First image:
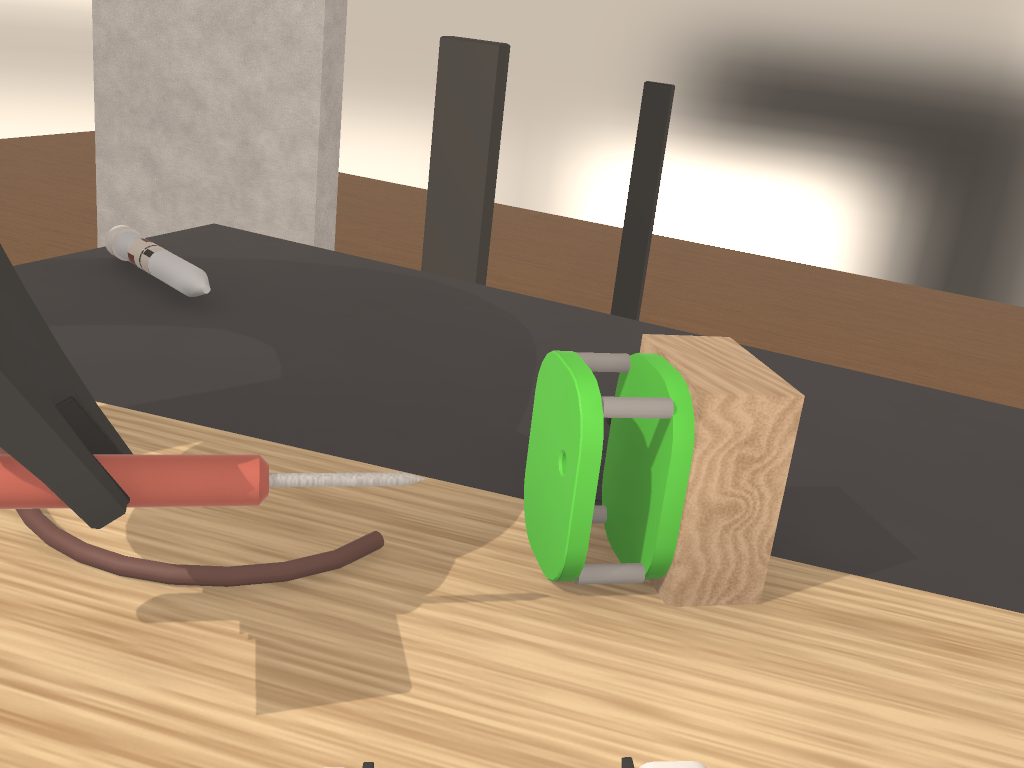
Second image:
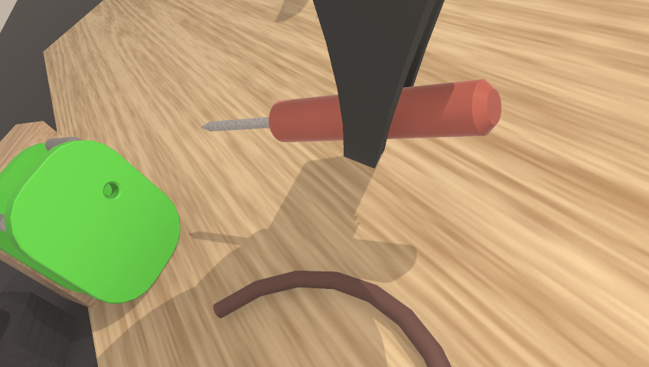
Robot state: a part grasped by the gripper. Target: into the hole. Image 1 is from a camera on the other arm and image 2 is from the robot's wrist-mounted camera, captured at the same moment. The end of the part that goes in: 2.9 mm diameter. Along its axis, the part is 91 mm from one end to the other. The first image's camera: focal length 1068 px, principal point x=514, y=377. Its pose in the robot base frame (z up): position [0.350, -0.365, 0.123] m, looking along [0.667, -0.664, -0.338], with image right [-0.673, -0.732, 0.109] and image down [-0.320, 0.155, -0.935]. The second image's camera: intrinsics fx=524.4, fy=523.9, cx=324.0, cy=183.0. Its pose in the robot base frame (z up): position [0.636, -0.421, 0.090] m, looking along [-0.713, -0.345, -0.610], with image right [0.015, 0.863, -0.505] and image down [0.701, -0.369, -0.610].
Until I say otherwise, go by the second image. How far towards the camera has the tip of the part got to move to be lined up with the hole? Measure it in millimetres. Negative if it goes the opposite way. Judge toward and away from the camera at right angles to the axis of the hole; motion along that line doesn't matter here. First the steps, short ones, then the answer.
The second image: tip at x=201, y=127, hole at x=112, y=190
The first image: tip at x=424, y=479, hole at x=562, y=463
Let g be the gap along the axis, d the offset away from the second image's camera, and s the offset downward in the second image
s ≈ -20.1 mm
In the second image it looks 23.3 mm out along the axis: 0.46 g + 0.88 d + 0.1 s = 23.3
In the first image it looks 29.9 mm out along the axis: 0.96 g - 0.07 d + 0.28 s = 29.9
Solving: g = 37.7 mm, d = 9.1 mm
Answer: 9.1
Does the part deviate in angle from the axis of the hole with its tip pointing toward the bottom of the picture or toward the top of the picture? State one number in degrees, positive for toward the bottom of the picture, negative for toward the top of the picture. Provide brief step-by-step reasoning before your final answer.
Tip at x=201, y=127
50 mm back along its center line: x=328, y=118
If it were straight, that would be at x=328, y=117
The difference has a component of 0.8 px toward the bottom of the picture
At about 4.2 px/mm, that's 0.8 / 4.2 = 0.2 mm
Its rear end leans asin(0.2 / 50) = 0° that way
Answer: 0
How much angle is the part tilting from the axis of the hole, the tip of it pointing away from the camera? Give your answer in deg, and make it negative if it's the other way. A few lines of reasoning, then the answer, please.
If it were straight, the part would be seen about 36° from end-on
It's seen about 37° from end-on
Its rear end leans 37 - 36 = 1° further from the camera, so its tip points nearer to the camera
Answer: -1
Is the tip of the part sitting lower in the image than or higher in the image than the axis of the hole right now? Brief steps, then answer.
Tip at x=201, y=127, hole at x=112, y=190
Gap along the axis ≈ 37.9 mm
Pushed straight in, it lands at x=135, y=132
Its miss has a component of 58.6 px toward the top of the picture
Scale that way ≈ 2.92 px/mm
Offset = 58.6 / 2.92 = 20.1 mm
Answer: higher
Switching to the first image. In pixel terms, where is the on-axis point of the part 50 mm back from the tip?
x=183, y=480
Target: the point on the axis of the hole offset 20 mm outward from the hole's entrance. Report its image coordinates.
x=483, y=462
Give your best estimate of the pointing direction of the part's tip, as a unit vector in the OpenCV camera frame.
[0.97, 0.02, 0.25]
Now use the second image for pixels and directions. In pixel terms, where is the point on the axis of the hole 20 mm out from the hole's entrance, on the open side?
x=144, y=193
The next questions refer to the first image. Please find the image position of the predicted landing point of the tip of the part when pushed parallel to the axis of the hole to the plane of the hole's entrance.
x=590, y=478
